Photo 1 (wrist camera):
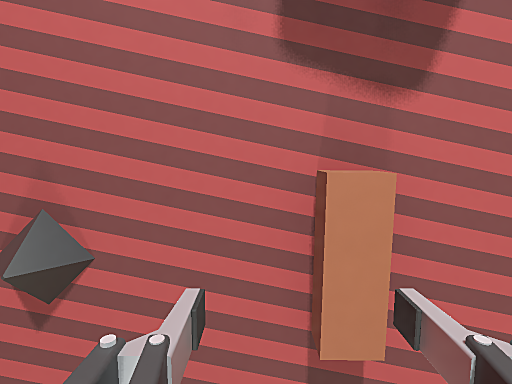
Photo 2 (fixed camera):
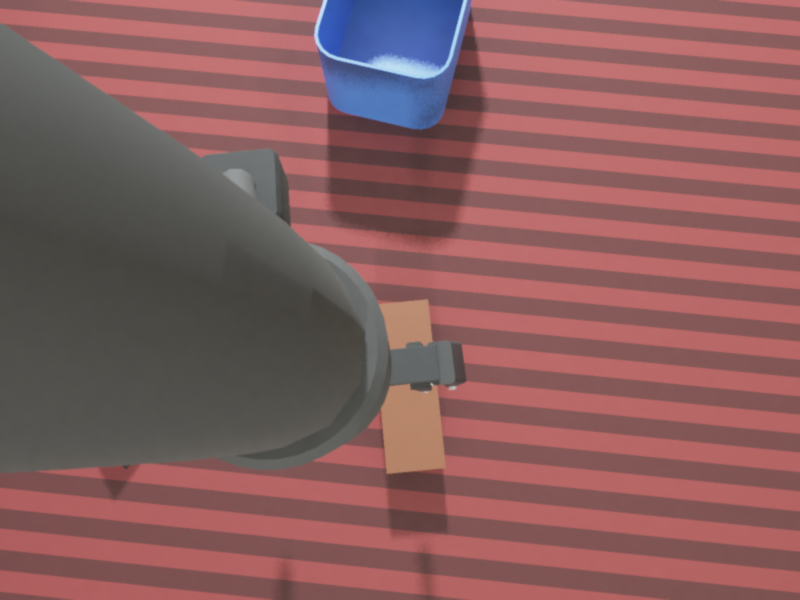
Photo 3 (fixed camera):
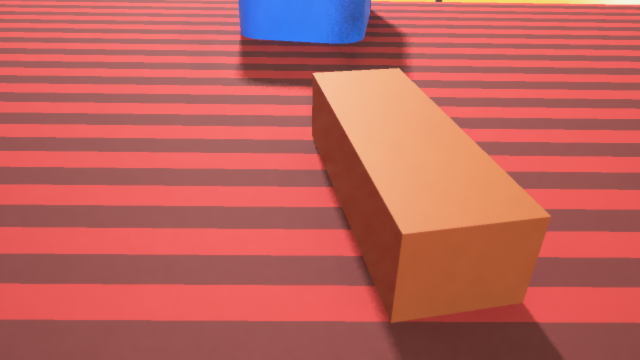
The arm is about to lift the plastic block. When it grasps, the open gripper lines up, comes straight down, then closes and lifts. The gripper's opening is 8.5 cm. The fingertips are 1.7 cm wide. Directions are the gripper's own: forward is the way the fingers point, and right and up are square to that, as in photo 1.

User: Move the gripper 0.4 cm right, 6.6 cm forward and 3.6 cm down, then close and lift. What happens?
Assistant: A finger hits the plastic block on the way in.

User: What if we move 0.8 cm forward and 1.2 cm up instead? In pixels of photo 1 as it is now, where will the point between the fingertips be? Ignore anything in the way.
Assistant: (297, 275)

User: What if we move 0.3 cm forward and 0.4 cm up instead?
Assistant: (298, 294)
